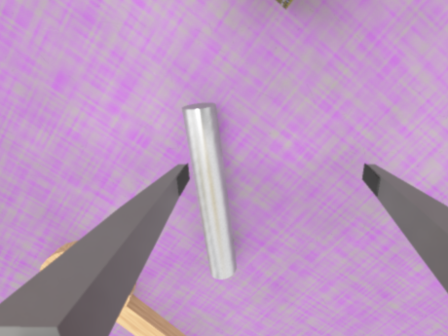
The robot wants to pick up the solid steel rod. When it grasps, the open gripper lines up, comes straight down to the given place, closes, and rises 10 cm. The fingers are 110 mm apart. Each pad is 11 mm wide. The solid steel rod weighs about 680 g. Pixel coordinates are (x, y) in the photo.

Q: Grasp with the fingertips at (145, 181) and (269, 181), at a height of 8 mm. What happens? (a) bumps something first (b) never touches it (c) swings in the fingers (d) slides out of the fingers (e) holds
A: e
